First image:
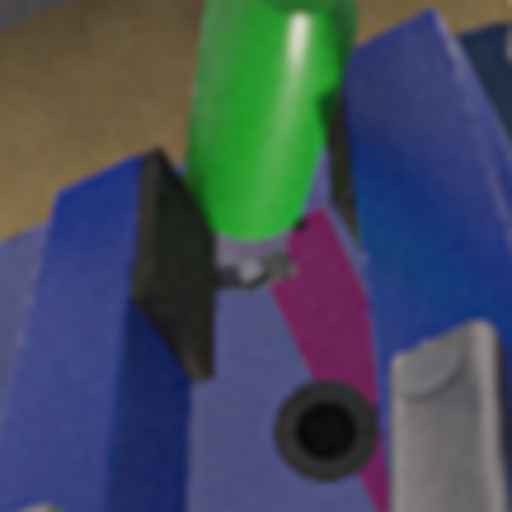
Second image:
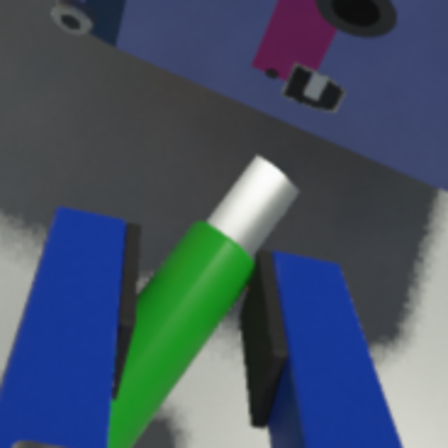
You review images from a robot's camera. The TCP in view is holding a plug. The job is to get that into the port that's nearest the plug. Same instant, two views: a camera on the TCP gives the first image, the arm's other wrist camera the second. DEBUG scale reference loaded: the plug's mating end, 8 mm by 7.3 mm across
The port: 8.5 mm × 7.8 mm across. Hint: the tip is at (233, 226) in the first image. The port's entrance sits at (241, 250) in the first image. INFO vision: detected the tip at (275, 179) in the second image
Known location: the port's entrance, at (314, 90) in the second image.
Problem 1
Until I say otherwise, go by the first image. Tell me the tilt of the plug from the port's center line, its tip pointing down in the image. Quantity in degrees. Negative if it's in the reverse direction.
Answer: 15.0
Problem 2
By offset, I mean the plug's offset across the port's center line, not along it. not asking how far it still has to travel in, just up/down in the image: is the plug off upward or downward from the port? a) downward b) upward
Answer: b
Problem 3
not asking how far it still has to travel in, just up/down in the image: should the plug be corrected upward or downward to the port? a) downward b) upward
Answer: a
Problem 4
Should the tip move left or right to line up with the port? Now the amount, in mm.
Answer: 0.4 mm left
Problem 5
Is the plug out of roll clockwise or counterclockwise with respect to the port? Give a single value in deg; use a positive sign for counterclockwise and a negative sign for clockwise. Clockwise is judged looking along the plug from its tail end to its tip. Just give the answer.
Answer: 0.0
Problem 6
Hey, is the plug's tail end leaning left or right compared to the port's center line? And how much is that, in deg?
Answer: 9.2 degrees right
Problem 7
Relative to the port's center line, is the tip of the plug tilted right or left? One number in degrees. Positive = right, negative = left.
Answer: -9.2
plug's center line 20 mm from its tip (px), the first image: (252, 145)
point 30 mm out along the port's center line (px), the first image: (215, 219)
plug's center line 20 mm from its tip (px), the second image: (188, 296)
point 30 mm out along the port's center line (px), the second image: (247, 270)
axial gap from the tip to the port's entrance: 15.8 mm
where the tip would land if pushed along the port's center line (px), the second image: (308, 90)
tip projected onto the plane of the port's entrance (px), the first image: (245, 242)
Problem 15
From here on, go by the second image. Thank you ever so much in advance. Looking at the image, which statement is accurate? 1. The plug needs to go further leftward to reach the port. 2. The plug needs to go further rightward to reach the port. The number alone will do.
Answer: 2
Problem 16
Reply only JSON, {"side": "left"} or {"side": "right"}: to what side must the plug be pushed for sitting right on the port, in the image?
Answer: {"side": "right"}
